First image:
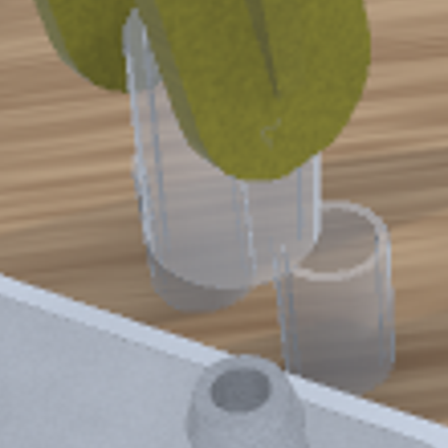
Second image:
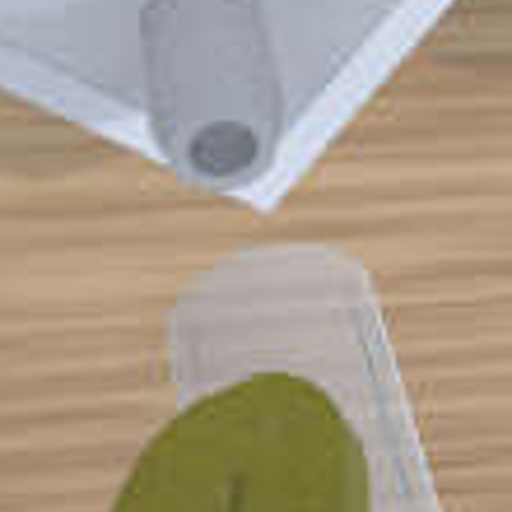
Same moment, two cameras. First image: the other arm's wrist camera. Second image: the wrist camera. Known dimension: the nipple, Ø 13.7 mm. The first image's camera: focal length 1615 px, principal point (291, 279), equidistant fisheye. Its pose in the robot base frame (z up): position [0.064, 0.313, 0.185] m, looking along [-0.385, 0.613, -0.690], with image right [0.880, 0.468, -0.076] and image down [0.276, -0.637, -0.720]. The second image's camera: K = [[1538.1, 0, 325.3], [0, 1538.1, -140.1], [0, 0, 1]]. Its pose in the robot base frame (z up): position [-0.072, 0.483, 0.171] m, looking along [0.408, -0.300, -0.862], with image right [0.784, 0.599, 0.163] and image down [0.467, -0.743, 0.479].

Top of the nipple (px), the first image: (240, 390)
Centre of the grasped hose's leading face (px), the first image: (232, 226)
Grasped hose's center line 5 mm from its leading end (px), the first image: (230, 190)
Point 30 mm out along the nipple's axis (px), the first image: (210, 182)
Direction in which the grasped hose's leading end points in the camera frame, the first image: [0.02, 0.67, 0.74]
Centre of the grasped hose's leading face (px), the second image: (271, 313)
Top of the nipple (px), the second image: (223, 149)
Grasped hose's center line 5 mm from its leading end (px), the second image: (282, 361)
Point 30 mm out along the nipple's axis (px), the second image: (262, 390)
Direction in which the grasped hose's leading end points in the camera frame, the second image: [-0.21, -0.54, 0.81]
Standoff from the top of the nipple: 23.0 mm
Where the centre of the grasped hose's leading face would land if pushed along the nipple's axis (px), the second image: (239, 138)
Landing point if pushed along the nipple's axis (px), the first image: (253, 380)
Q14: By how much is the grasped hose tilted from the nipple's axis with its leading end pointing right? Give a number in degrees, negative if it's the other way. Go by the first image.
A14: -3
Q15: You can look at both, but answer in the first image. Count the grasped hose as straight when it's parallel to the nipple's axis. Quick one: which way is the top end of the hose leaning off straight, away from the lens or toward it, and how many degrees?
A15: Toward the lens, 4°
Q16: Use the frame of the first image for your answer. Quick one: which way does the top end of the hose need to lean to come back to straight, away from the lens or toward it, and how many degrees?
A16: Away from the lens, 4°
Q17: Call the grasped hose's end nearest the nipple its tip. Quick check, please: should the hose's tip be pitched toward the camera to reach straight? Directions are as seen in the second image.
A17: No
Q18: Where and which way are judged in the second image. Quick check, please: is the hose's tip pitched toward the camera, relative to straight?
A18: Yes
